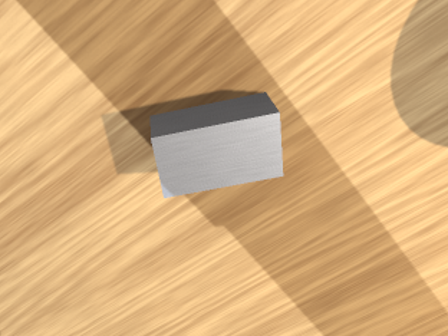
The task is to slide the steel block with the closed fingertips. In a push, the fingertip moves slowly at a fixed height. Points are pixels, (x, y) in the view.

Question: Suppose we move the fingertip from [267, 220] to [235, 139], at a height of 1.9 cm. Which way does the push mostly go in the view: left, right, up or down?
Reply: up

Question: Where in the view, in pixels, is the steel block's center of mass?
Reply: [214, 145]

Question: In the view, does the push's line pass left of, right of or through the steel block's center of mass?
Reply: Right of it

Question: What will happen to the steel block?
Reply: It slides, and turns counterclockwise by about 25° (seen from above).
